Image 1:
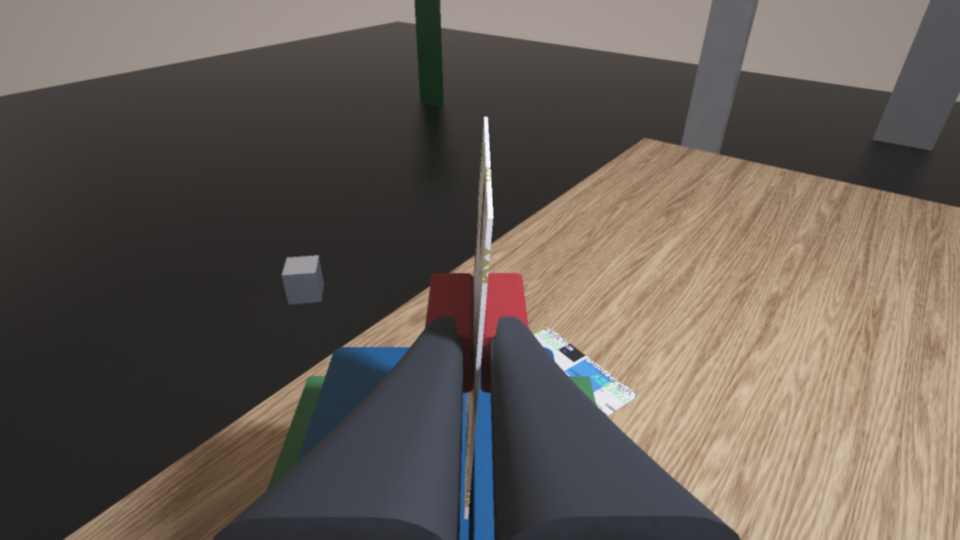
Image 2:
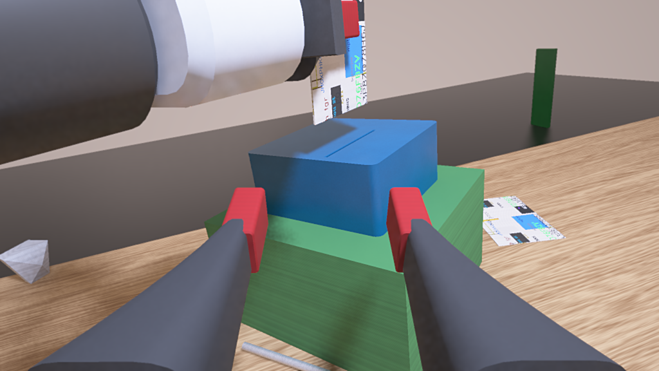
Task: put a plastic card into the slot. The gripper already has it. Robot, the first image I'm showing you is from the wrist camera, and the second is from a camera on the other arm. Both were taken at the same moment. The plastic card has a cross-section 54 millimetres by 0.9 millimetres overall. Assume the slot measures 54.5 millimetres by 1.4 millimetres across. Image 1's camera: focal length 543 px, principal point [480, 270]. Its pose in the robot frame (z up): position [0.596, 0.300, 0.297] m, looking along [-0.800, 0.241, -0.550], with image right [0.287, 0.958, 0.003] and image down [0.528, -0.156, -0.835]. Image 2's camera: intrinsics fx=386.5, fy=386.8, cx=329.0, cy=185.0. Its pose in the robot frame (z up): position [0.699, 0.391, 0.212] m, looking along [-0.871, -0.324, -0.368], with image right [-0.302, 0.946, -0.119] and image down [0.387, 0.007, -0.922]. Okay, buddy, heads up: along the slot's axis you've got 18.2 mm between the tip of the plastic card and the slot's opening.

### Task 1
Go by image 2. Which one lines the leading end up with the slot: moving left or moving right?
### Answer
Right
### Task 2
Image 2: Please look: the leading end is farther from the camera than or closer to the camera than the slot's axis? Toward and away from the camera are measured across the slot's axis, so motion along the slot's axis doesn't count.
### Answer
Closer
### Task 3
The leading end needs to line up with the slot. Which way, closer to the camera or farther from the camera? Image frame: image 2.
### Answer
Farther
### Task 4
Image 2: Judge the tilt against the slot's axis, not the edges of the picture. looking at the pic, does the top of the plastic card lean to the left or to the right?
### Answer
right
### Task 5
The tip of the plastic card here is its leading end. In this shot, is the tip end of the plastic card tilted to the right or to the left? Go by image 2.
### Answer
It's tilted to the left.
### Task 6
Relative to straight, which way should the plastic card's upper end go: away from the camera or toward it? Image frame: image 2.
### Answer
Its upper end should go away from the camera.
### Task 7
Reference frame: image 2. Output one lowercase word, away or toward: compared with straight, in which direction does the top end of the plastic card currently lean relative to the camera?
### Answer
toward
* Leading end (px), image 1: [467, 434]
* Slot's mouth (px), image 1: [471, 460]
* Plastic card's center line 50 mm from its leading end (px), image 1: [477, 296]
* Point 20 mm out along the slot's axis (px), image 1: [471, 417]
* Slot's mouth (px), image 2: [352, 142]
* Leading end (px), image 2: [342, 113]
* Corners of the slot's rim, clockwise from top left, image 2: [325, 156], [372, 130], [374, 130], [327, 156]
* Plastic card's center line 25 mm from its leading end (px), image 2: [340, 66]
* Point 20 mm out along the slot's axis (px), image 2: [348, 108]
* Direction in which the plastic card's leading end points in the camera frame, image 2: [0.07, 0.92, 0.40]
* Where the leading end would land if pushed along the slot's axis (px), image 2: [346, 144]
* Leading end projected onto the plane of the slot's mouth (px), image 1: [468, 473]
